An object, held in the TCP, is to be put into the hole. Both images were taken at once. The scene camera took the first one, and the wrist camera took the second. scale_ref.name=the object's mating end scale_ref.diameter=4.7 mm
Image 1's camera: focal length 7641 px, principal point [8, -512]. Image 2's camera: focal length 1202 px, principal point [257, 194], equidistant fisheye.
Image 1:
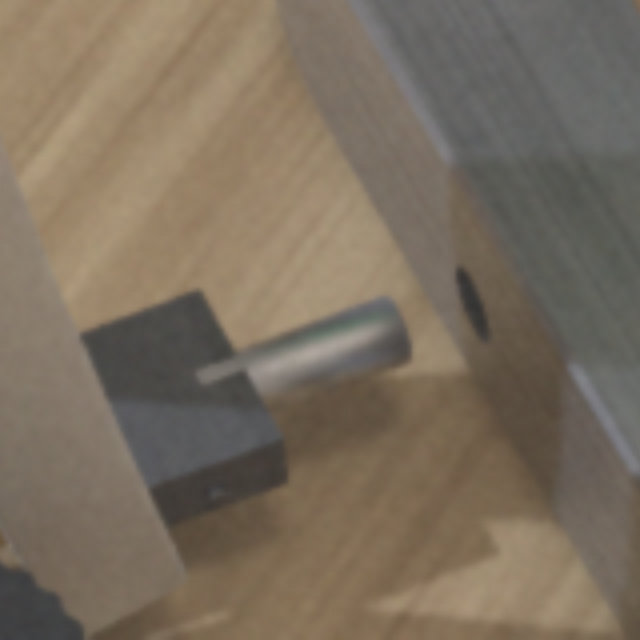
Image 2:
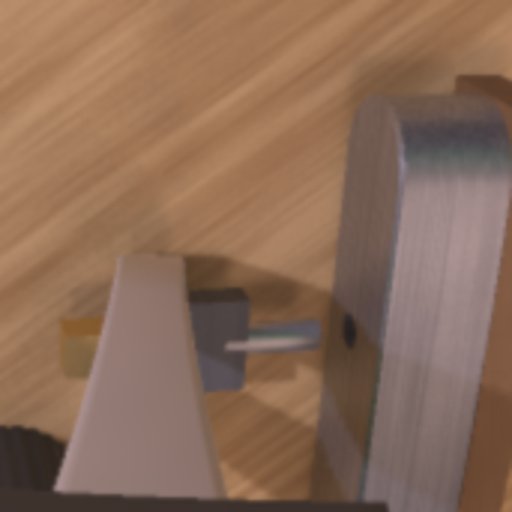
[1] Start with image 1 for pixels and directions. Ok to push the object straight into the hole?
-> Yes. It's lined up and straight, so push it straight in.

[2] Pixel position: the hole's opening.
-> [472, 304]

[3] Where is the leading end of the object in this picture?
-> [398, 328]

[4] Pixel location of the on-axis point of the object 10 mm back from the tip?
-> [255, 381]

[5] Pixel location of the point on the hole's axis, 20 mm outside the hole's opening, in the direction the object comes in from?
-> [185, 409]

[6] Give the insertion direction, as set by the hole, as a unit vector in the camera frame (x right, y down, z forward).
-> [0.93, -0.31, 0.21]

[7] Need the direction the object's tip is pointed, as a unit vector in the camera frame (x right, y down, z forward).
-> [0.93, -0.31, 0.21]

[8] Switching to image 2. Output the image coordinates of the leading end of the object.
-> [315, 333]

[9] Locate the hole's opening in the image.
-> [349, 330]

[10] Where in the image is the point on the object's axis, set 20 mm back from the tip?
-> [178, 342]

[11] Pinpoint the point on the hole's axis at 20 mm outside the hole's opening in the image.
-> [213, 339]

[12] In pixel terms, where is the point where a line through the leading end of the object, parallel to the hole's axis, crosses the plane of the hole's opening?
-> [349, 331]

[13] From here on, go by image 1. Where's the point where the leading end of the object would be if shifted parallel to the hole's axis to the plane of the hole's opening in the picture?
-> [472, 301]
